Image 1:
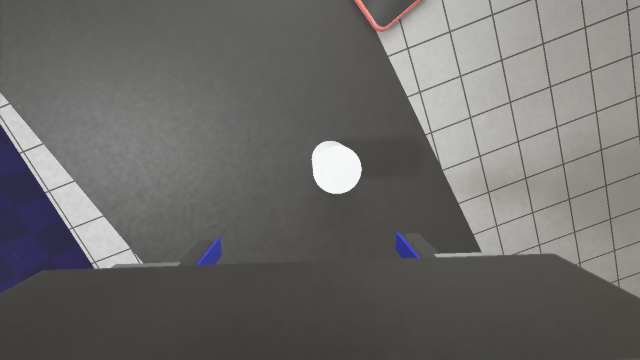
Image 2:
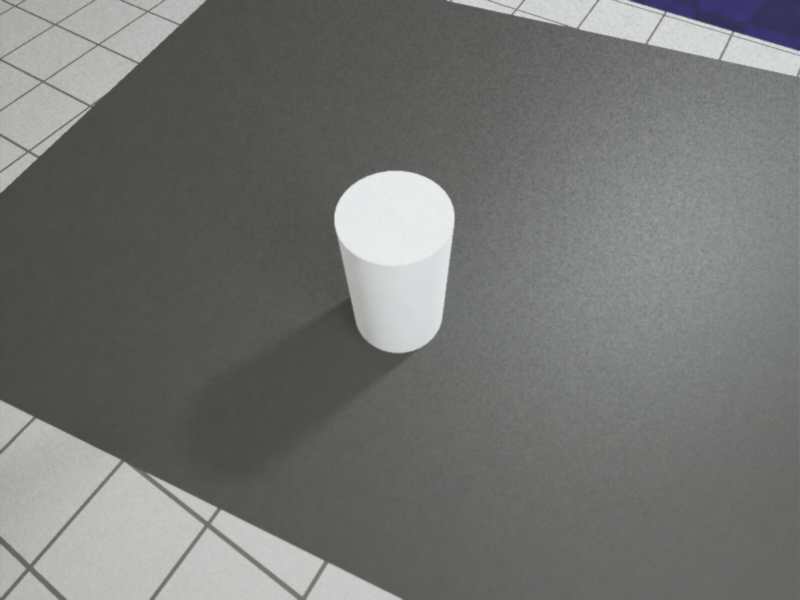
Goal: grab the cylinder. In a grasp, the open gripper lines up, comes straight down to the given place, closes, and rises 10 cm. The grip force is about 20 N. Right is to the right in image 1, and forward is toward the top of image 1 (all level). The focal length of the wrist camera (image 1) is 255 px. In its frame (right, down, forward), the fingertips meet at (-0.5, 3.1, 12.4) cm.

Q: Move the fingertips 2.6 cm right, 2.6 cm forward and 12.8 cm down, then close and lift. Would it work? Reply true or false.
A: true

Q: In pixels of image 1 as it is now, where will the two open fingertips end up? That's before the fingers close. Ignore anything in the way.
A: (291, 158) and (379, 157)

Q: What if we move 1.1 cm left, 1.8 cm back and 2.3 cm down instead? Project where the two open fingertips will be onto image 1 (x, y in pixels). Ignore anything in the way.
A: (217, 256) and (362, 252)

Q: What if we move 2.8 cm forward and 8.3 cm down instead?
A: (253, 163) and (362, 161)

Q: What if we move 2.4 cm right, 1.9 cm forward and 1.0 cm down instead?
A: (272, 201) and (435, 197)

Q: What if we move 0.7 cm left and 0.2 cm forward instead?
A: (207, 243) and (382, 238)

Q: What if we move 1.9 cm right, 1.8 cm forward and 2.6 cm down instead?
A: (267, 194) and (414, 191)

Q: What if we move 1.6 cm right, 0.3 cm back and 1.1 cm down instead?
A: (259, 241) and (417, 237)

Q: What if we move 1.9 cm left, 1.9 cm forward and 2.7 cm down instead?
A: (200, 193) and (349, 190)

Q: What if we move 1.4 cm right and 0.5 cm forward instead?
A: (249, 235) and (423, 230)
